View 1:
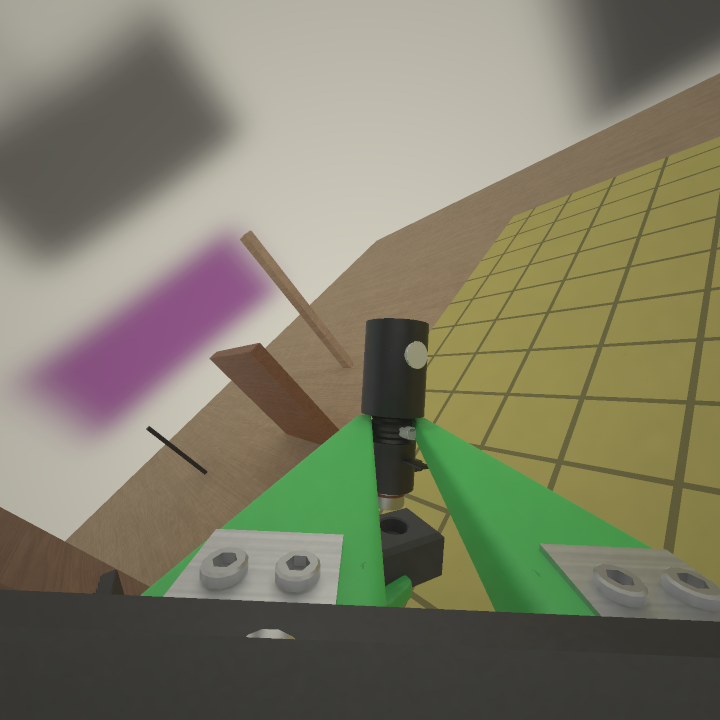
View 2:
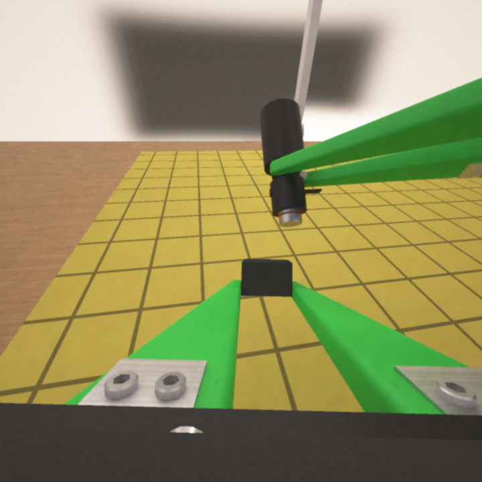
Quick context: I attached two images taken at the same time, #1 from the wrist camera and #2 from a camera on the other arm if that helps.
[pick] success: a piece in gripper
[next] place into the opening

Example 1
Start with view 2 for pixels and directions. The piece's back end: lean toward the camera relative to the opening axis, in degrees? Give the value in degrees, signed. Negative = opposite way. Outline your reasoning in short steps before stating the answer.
Tip at [290, 224]
50 mm back along its center line: [282, 141]
If it were straight, that would be at [290, 137]
The difference has a component of 2.5 px away from the camera
At about 1.02 px/mm, that's 2.5 / 1.02 = 2.5 mm
Its back end leans asin(2.5 / 50) = 3° that way, so its tip points toward the camera
Answer: -3
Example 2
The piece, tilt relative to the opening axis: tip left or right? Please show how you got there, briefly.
Tip at [290, 224]
50 mm back along its center line: [282, 141]
If it were straight, that would be at [290, 137]
The difference has a component of 8.5 px left
At about 1.77 px/mm, that's 8.5 / 1.77 = 4.8 mm
Its back end leans asin(4.8 / 50) = 6° that way, so its tip points right
Answer: right
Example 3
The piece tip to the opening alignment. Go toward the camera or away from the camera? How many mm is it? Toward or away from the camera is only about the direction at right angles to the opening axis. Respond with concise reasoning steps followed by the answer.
View 2: tip at [290, 224], opening at [262, 260]
View 1: tip at [387, 504], opening at [393, 525]
Let g be the gap along the axis, d the offset away from view 2's camera, and s the offset to the right in view 2
s ≈ 16.0 mm
In view 2 it looks 20.0 mm out along the axis: 1.0 g - 0.05 d = 20.0
In view 1 it looks -2.8 mm across the axis (right is positive): 0.88 d + 0.48 s = -2.8
Solving: g = 19.4 mm, d = -11.9 mm
Answer: 11.9 mm away
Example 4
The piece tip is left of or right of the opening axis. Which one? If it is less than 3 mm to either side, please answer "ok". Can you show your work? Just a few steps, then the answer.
Tip at [290, 224], opening at [262, 260]
Gap along the axis ≈ 19.4 mm
Pushed straight in, it lands at [290, 259]
Its miss has a component of 28.6 px right
Scale that way ≈ 1.78 px/mm
Offset = 28.6 / 1.78 = 16.1 mm
Answer: right
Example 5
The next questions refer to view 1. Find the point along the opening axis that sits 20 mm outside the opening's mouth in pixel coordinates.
[396, 481]
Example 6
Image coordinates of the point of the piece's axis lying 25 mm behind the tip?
[391, 436]
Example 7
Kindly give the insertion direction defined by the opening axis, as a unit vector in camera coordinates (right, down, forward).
[-0.05, 0.99, 0.09]
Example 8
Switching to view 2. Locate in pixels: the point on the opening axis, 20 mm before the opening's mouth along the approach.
[262, 227]
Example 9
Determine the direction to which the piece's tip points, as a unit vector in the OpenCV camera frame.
[0.06, 0.98, -0.17]
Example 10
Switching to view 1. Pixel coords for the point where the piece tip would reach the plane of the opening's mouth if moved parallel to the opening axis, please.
[384, 553]
